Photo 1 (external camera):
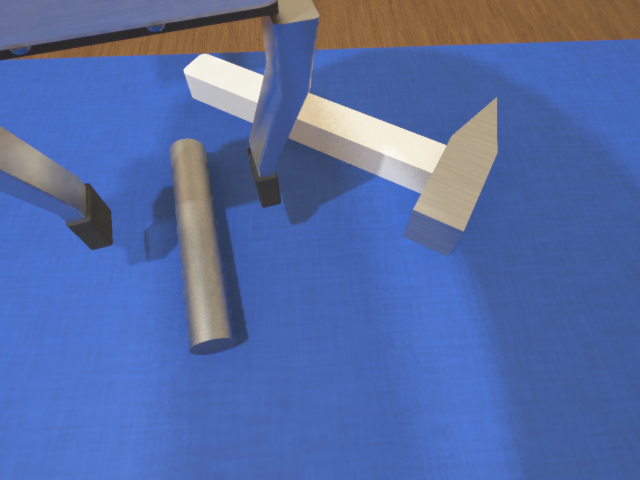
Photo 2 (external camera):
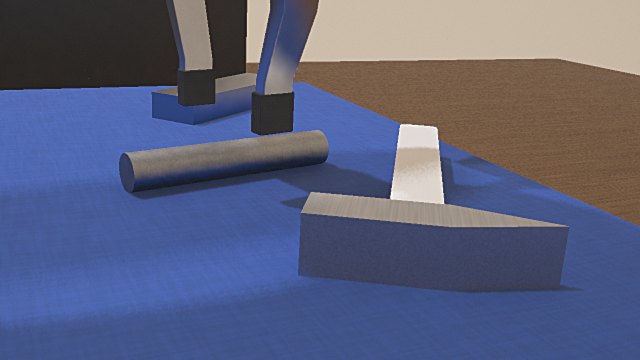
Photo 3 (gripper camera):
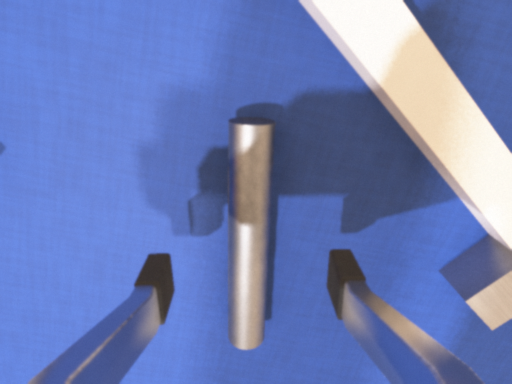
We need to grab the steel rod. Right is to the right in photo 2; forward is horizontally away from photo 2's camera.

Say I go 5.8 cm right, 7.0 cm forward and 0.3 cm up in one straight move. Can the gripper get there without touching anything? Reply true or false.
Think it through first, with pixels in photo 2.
Path of the gripper's tip: (231, 116) to (331, 93)
Height above the table: 3.6 cm to 3.9 cm
Nothing is in the way.
Answer: true
